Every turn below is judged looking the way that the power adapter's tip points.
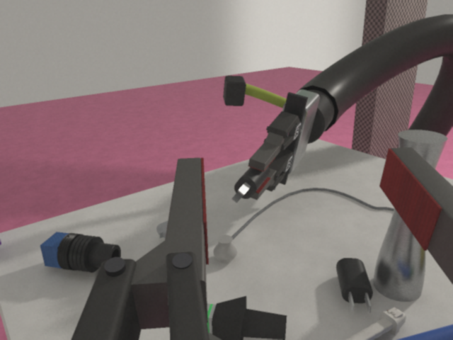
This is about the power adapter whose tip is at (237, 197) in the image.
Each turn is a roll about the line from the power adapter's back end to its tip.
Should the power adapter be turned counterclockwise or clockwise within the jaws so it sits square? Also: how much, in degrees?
clockwise, 24°
